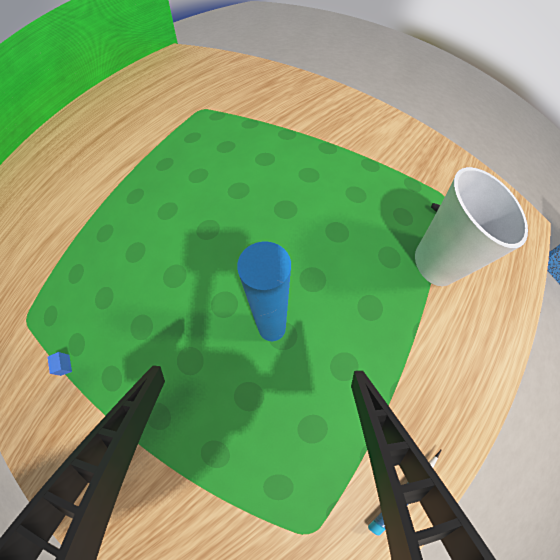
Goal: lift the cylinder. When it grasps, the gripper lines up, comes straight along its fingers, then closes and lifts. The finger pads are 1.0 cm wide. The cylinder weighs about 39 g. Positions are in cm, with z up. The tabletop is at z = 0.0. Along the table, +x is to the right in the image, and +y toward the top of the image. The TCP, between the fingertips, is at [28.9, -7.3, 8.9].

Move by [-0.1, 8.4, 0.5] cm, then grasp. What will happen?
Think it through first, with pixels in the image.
Open fingertips: [179, 221] and [338, 220]
Their height above the table: 9.4 cm
Way in: clear.
The fingers overlap it by 3.6 cm from their tips.
They only catch its edge, so the first finger pushes it aside.
Answer: A finger catches its edge, and pushes it aside.
